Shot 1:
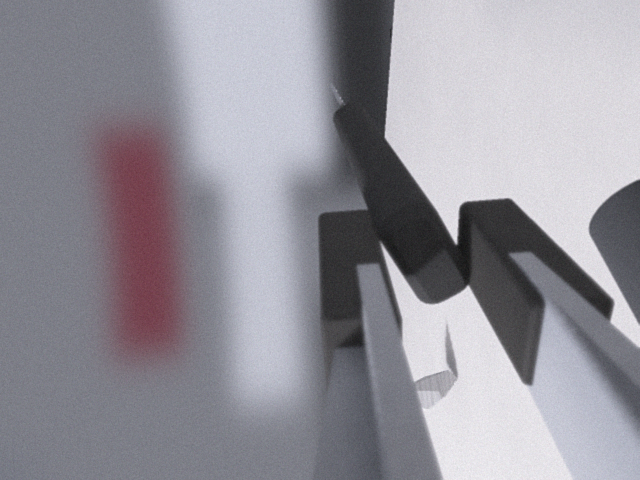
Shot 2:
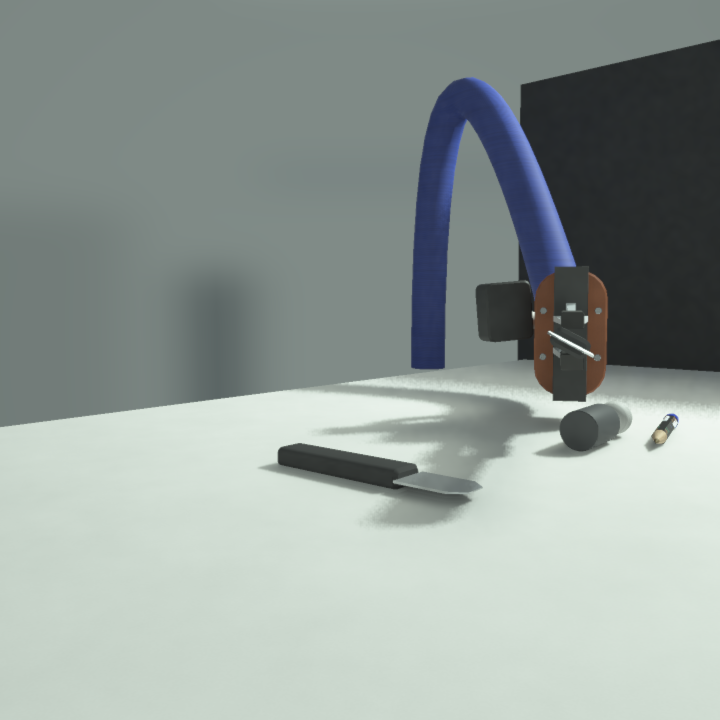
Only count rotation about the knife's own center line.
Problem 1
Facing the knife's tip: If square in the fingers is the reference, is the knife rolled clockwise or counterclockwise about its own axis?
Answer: Clockwise

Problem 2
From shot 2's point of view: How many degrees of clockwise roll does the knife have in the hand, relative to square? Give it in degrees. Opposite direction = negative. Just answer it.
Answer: 28

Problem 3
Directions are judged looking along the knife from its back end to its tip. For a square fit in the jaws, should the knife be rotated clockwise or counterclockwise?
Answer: Clockwise
